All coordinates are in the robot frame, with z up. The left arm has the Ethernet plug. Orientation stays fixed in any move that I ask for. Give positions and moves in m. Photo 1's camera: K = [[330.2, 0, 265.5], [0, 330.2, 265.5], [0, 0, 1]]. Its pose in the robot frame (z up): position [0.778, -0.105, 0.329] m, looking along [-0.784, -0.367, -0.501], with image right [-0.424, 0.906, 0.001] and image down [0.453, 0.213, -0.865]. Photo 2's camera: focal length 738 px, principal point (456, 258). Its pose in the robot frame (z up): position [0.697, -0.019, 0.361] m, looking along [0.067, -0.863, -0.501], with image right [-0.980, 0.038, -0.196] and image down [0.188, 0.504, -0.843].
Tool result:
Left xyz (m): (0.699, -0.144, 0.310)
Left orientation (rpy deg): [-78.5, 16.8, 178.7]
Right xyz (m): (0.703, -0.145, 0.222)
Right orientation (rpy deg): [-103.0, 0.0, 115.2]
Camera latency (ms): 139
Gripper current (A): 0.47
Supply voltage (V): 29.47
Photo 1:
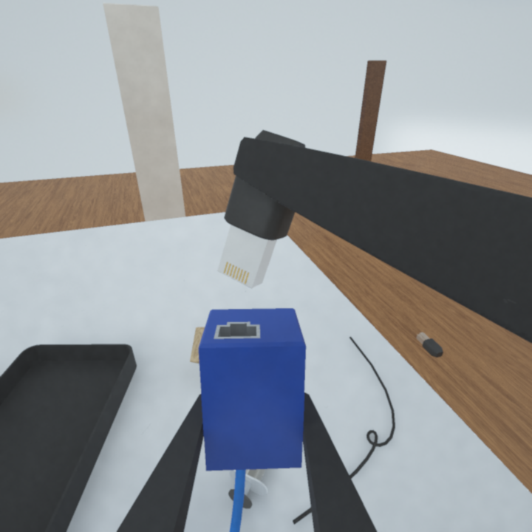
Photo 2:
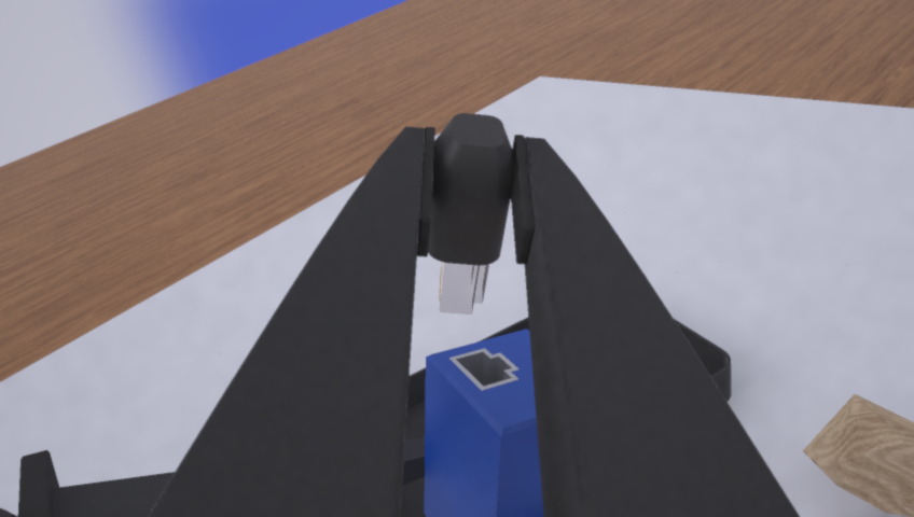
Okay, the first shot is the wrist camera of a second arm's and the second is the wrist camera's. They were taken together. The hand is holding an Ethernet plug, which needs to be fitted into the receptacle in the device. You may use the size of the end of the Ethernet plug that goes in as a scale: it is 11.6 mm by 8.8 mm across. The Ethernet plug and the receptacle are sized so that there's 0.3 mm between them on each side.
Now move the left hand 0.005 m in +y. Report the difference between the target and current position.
(0.000, 0.005, 0.000)
